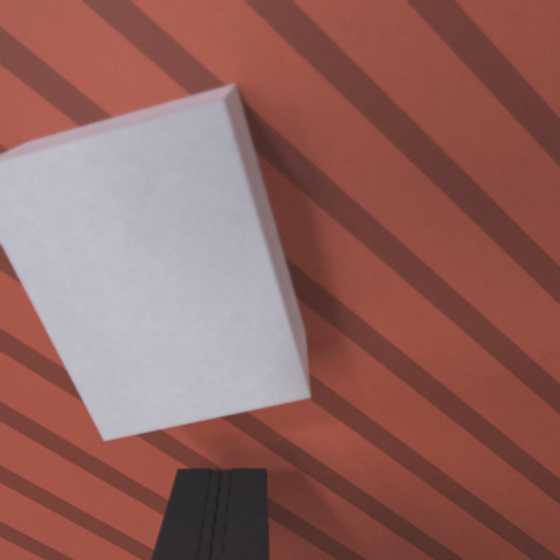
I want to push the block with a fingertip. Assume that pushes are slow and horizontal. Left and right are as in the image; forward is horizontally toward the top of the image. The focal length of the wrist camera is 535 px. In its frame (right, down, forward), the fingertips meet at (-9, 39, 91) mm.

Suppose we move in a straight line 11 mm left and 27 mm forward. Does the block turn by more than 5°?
Yes
